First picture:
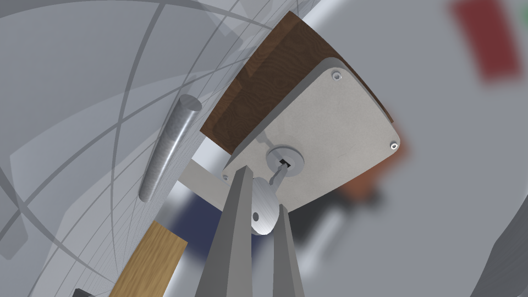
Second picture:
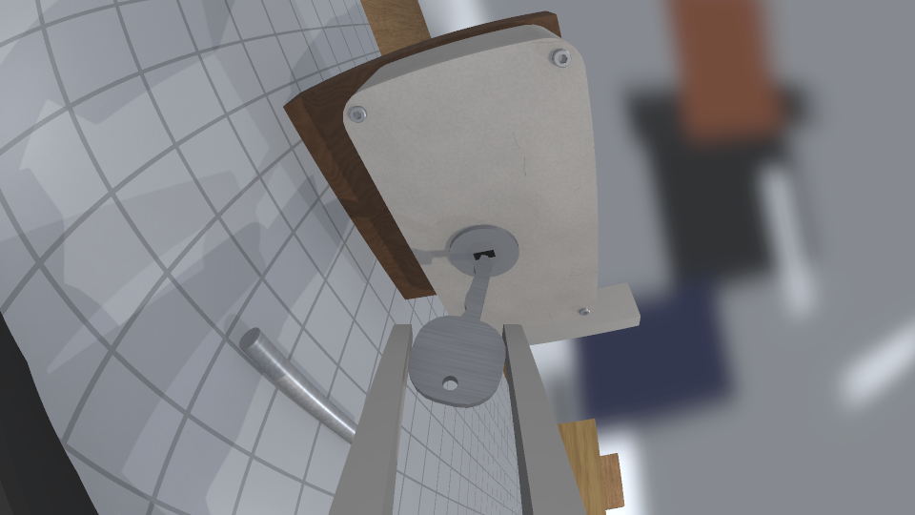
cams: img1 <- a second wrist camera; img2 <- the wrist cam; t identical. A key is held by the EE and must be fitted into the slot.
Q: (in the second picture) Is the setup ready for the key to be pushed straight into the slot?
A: Not yet. Swing the key's tail end 12 degrees to the right and 2 degrees nearer to the camera, pivoting on its tip. Twist it 17 degrees anticlockwise, as seen from its tail end. Then guide it straight in.
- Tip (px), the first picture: (284, 164)
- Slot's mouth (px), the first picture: (285, 163)
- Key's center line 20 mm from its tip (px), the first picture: (272, 184)
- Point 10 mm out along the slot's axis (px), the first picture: (282, 174)
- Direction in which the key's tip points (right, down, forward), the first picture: [0.39, -0.45, 0.80]
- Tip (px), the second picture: (484, 257)
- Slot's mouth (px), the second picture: (484, 255)
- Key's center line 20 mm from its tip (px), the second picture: (471, 307)
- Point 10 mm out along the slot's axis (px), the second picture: (484, 277)
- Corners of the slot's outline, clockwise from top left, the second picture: (472, 253), (493, 249), (495, 256), (475, 260)
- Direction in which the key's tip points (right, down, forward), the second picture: [0.24, -0.74, 0.63]
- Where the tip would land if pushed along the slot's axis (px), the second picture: (484, 254)
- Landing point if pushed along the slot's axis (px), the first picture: (285, 163)
